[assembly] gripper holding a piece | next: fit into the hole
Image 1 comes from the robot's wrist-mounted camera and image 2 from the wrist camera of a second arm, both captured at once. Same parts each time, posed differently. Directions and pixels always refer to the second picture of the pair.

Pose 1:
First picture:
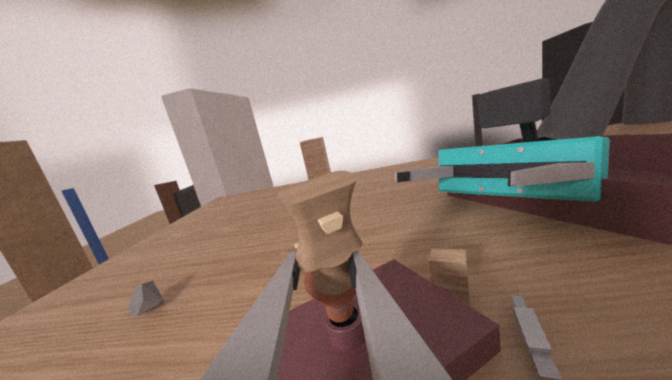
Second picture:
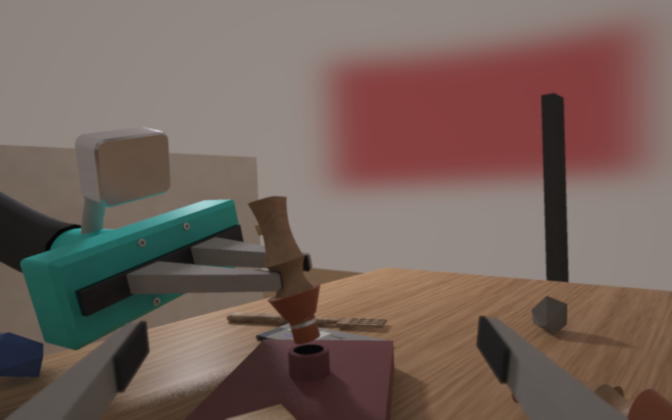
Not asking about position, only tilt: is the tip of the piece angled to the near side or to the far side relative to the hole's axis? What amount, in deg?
near side, 5 deg

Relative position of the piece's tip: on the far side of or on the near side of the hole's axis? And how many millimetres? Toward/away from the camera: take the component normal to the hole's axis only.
far side, 2 mm

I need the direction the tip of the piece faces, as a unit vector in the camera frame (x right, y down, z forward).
[0.28, 0.96, -0.04]

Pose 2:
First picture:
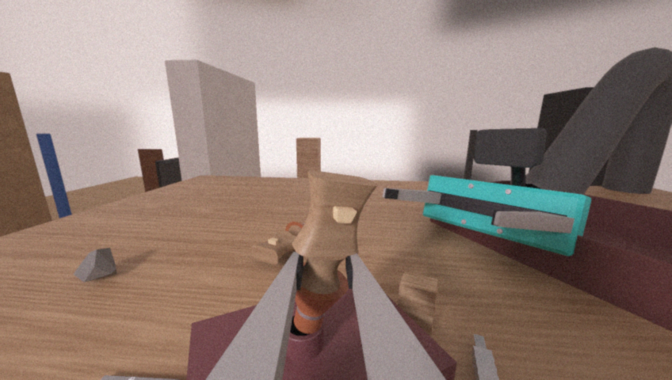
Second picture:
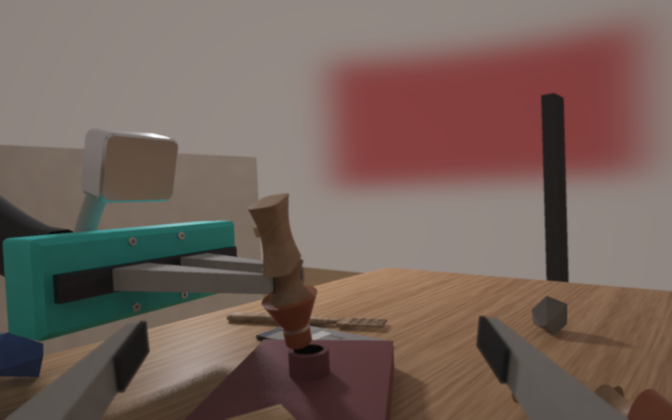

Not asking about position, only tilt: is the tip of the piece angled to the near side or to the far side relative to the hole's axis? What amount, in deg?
far side, 10 deg

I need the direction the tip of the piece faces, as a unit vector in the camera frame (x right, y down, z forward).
[0.17, 0.96, 0.21]

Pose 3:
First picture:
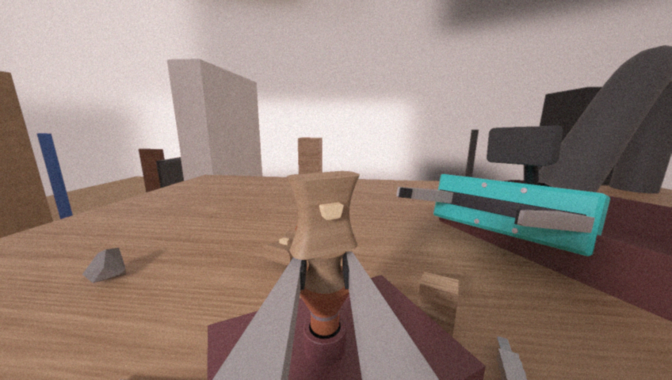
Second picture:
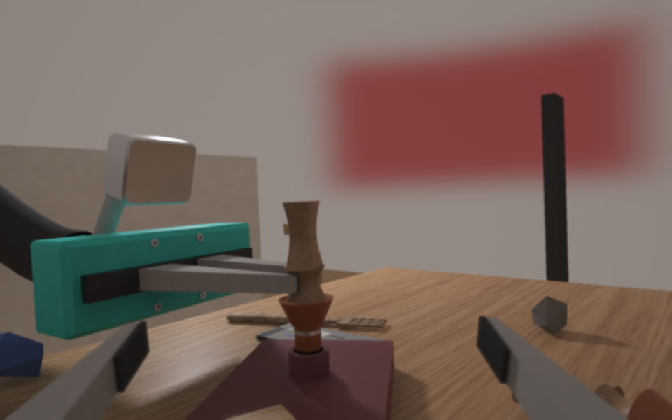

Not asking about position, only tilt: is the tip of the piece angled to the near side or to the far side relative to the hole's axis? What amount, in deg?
0 deg

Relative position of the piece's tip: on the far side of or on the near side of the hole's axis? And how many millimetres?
0 mm

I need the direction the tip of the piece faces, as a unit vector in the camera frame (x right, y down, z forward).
[0.04, 1.00, 0.03]

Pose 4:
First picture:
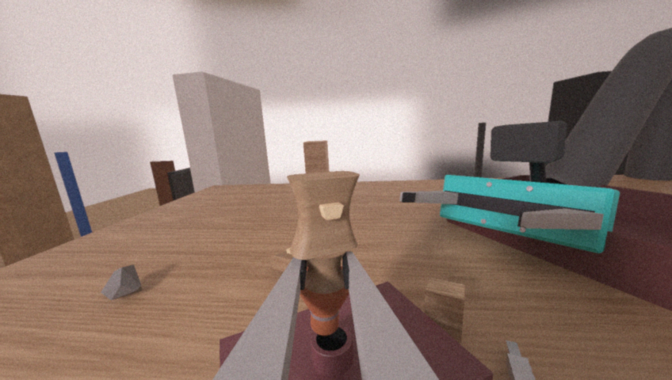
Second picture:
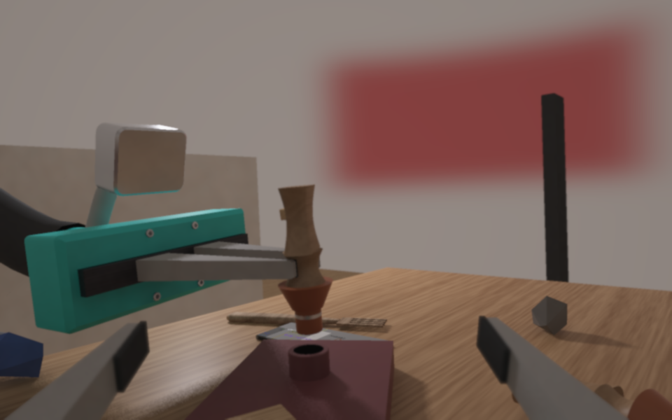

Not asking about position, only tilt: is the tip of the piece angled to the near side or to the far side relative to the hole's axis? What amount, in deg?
far side, 3 deg

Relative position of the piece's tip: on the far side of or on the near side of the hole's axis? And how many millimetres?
far side, 3 mm

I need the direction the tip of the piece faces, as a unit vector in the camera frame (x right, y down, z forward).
[0.08, 0.99, 0.08]
